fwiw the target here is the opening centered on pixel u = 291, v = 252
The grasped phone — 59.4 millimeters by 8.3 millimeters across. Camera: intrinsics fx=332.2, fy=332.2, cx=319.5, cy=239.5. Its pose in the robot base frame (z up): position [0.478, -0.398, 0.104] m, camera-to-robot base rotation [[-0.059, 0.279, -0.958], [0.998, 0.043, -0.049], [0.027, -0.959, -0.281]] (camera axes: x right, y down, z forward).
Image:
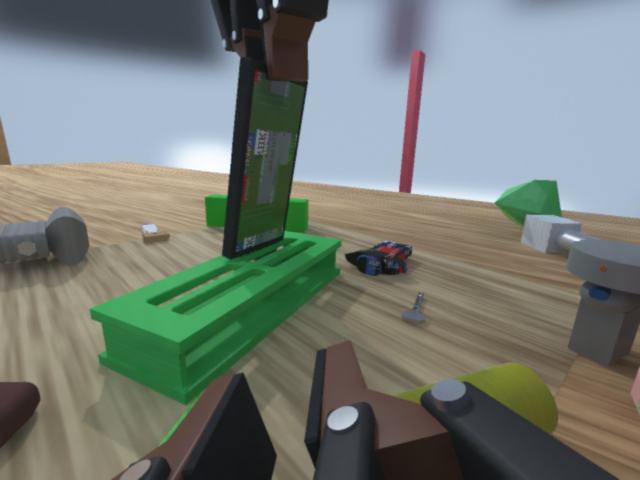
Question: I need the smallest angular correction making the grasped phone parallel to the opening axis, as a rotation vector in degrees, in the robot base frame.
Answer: [9, -3, 0]
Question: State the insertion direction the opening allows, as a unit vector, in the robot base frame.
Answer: [0.00, 0.00, -1.00]
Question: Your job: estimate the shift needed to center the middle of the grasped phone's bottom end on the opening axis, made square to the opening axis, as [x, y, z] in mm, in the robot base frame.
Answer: [1.4, 26.3, 0.0]
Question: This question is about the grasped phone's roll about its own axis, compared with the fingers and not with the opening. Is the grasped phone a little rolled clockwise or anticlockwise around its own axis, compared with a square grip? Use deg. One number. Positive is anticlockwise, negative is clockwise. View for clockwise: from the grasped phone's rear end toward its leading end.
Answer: 24
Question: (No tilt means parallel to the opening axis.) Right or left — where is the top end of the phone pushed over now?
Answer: It is pushed over to the right.
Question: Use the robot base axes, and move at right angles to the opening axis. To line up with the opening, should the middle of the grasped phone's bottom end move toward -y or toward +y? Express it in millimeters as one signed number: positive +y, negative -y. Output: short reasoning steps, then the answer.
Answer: Move to the right ≈ 25.5 mm, along [-0.19, 0.98, 0.00]
Move further from the camera ≈ -6.5 mm, along [-0.98, -0.19, 0.00]
y: 25.5 × 0.98 + -6.5 × -0.19 = 26.2 mm
=> 26.2
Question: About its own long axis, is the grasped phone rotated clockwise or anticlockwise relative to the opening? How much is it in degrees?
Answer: clockwise, 2°
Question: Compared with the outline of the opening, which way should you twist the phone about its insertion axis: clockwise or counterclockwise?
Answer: Twist it counterclockwise.
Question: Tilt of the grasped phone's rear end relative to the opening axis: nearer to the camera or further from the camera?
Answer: nearer
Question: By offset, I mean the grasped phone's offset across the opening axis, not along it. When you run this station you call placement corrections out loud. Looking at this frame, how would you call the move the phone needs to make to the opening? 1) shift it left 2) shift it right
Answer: 2
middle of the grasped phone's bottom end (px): [255, 247]
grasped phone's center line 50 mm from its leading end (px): [264, 178]
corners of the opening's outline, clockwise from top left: [259, 264], [305, 240], [318, 242], [273, 267]
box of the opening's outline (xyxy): [259, 240, 318, 267]
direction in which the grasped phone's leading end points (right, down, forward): [-0.18, 0.93, 0.33]
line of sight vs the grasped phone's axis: 68°
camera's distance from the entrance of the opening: 23.6 cm
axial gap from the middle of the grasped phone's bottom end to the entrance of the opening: 1.5 mm
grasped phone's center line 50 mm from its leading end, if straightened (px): [253, 176]
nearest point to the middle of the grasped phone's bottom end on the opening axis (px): [291, 250]
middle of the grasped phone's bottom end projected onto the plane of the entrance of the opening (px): [255, 249]
